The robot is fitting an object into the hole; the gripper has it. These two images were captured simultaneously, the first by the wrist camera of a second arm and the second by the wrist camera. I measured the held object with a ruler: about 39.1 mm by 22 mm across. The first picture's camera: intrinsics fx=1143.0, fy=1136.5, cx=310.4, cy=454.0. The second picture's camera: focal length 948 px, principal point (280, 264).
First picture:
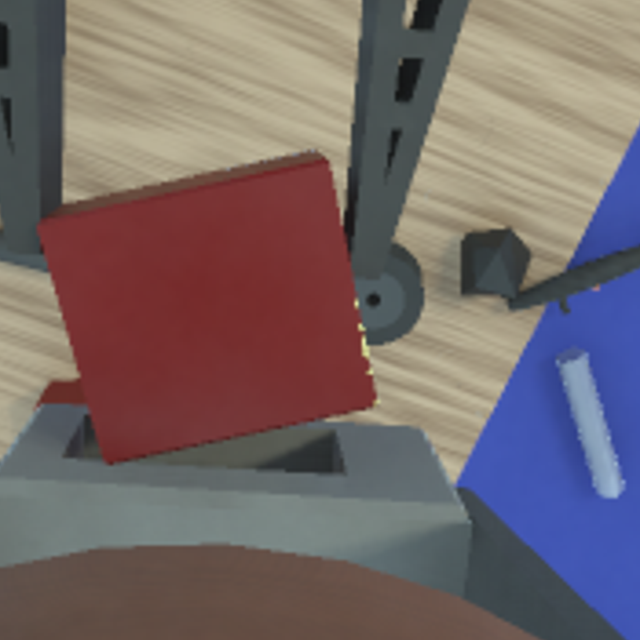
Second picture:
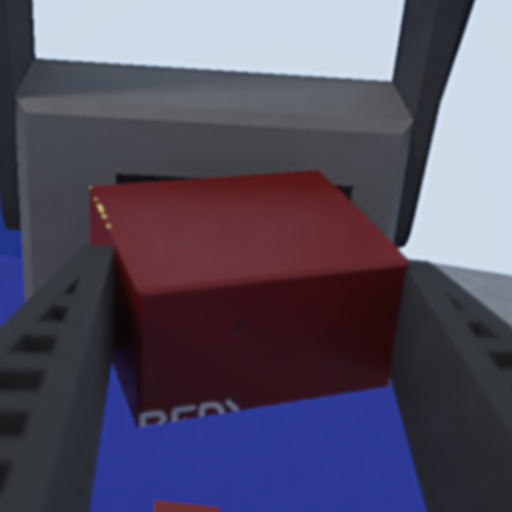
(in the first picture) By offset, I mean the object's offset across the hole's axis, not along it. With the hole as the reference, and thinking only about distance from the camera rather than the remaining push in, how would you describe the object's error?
Closer to the camera than the target

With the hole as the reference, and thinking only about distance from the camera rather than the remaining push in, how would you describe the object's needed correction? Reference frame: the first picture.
Further from the camera

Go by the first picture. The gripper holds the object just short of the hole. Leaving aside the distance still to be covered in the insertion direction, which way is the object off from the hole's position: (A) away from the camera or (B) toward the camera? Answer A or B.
B

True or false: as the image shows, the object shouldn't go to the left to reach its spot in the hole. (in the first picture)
False

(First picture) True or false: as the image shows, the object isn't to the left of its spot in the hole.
True

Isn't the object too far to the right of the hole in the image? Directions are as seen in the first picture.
Yes

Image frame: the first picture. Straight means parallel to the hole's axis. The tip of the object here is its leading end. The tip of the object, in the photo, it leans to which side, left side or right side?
right
